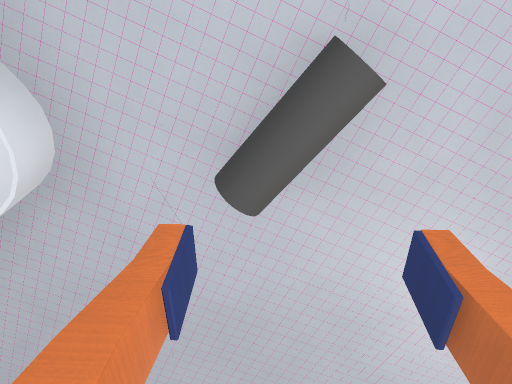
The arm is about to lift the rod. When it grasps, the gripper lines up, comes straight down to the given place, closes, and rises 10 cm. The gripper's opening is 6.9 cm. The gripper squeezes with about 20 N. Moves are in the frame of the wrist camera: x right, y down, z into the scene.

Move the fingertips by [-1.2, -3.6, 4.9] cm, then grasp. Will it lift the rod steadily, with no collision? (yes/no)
yes
